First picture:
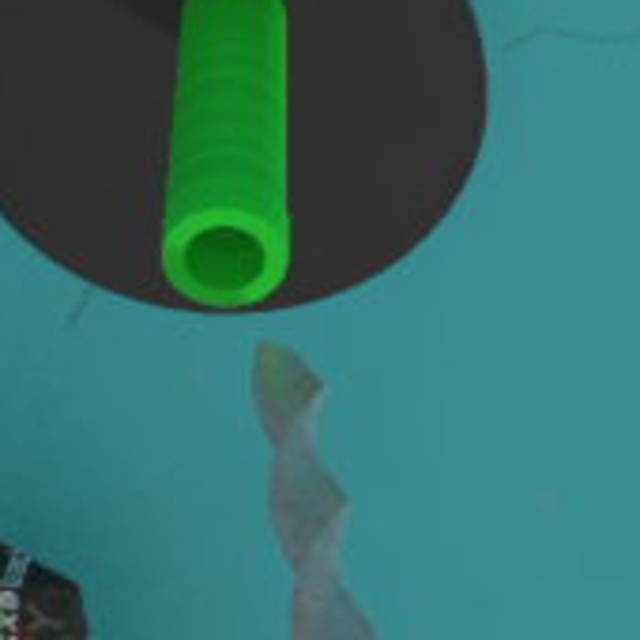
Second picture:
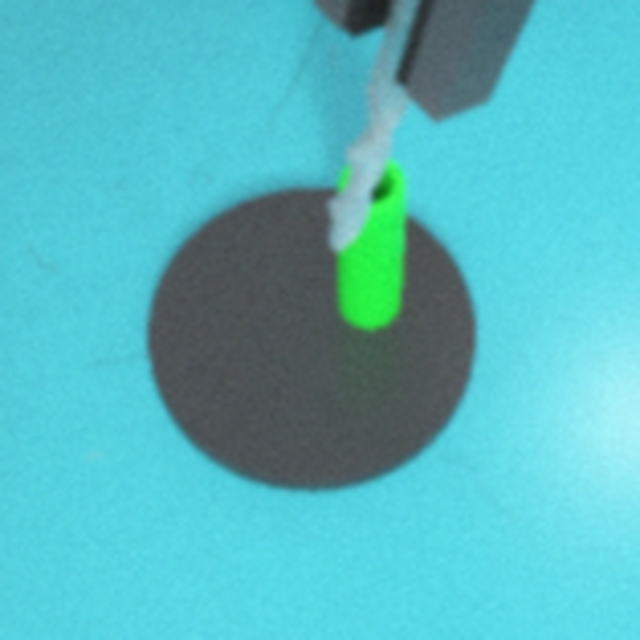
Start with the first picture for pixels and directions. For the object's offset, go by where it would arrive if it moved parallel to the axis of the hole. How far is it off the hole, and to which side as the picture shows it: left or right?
5.0 mm to the right

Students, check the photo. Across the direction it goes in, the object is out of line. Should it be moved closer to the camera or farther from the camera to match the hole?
Closer

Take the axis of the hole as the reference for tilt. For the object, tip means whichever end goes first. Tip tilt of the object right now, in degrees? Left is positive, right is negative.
+5°

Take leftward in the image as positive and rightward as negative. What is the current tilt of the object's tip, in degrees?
5°

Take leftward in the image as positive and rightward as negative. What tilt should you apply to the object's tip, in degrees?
-5°

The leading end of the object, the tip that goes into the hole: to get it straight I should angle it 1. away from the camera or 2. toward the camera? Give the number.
2
